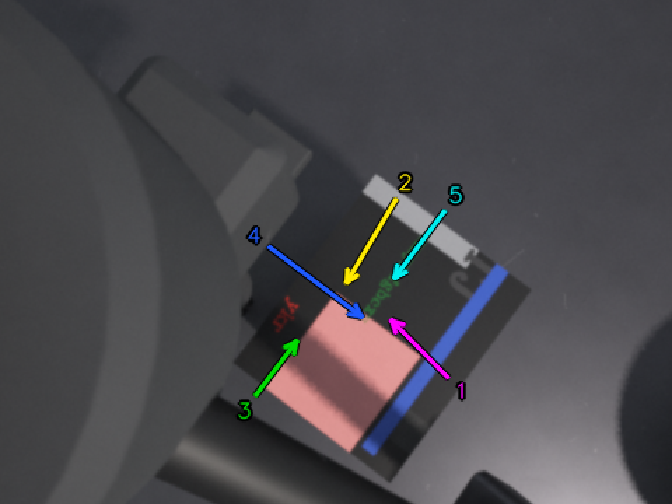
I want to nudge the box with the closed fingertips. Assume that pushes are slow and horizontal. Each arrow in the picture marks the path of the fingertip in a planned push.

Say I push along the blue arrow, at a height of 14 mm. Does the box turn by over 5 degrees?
No
